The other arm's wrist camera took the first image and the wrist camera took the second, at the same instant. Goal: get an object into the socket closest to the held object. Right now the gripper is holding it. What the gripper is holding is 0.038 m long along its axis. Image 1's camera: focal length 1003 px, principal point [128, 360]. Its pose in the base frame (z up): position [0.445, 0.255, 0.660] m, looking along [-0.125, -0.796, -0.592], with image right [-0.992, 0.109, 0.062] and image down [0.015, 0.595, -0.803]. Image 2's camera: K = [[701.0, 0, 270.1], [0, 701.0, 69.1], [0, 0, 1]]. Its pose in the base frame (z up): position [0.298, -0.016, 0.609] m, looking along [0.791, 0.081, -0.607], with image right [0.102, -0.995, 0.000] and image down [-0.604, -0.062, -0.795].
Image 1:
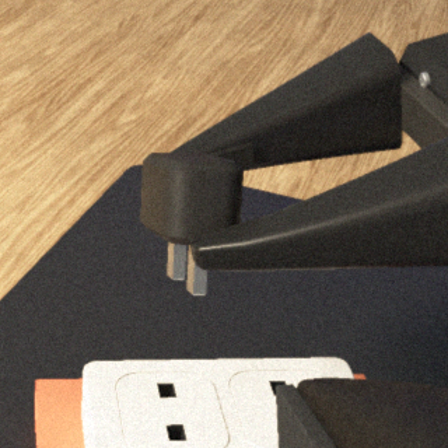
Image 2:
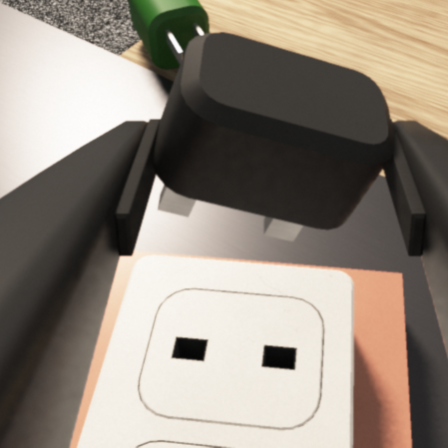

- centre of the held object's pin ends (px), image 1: [185, 285]
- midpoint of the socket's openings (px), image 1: [171, 410]
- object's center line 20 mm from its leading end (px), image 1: [188, 219]
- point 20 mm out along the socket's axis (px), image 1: [176, 362]
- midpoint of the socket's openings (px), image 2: [234, 353]
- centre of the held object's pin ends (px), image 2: [226, 219]
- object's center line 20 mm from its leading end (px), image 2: [259, 155]
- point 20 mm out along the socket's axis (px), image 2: [231, 304]
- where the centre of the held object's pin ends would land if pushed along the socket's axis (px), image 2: [234, 353]
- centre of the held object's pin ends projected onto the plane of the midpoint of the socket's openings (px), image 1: [171, 411]
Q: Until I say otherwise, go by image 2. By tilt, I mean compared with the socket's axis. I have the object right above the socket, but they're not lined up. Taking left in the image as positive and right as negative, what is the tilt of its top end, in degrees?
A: -19.9°
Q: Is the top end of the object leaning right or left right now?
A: Right
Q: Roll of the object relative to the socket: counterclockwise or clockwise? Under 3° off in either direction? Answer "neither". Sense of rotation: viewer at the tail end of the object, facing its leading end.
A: counterclockwise
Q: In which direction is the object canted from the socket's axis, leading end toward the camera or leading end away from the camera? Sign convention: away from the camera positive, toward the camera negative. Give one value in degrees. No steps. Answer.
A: 4.7
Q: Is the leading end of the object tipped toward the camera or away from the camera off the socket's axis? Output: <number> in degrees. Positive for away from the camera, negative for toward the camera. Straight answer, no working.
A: 4.7
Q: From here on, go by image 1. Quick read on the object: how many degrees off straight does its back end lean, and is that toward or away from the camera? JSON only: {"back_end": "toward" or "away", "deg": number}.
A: {"back_end": "away", "deg": 20.1}
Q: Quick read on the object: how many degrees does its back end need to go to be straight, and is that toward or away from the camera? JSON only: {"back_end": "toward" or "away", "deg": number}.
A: {"back_end": "toward", "deg": 20.1}
